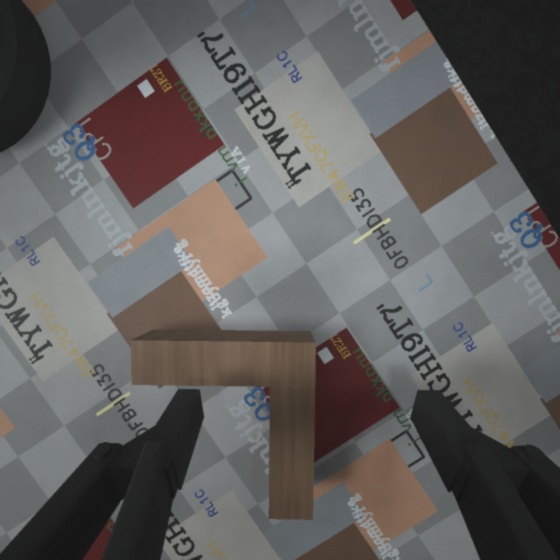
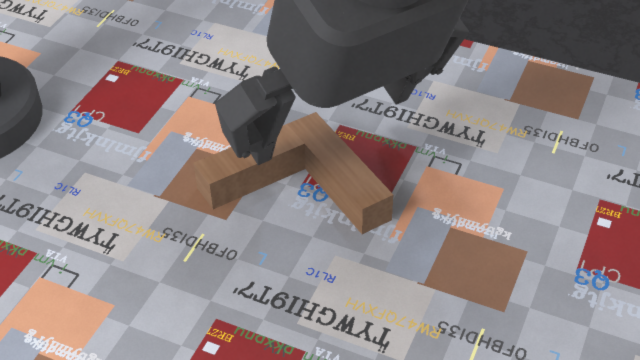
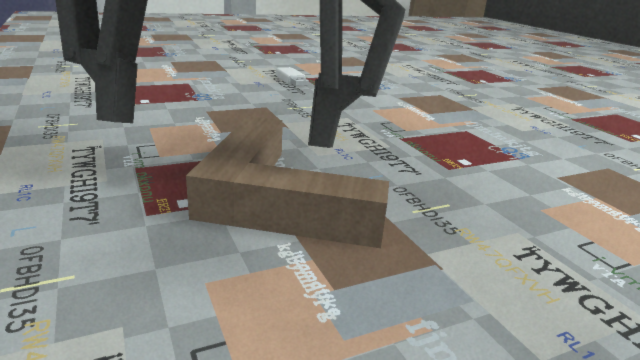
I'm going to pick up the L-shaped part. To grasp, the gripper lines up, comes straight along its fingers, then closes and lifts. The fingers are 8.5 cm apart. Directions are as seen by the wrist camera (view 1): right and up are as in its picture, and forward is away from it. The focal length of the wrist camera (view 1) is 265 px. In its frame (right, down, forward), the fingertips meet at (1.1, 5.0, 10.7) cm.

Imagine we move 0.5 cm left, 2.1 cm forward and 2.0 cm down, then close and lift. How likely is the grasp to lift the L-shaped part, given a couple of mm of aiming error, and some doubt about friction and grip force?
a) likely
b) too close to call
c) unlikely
a

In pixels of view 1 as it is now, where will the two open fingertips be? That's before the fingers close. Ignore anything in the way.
(204, 424) and (380, 424)

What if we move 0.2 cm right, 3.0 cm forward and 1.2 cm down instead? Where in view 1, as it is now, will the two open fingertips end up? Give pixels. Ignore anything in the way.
(223, 399) and (387, 400)

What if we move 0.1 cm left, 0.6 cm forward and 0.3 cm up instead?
(204, 390) and (404, 391)

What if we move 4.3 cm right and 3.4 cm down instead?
(308, 486) and (520, 488)
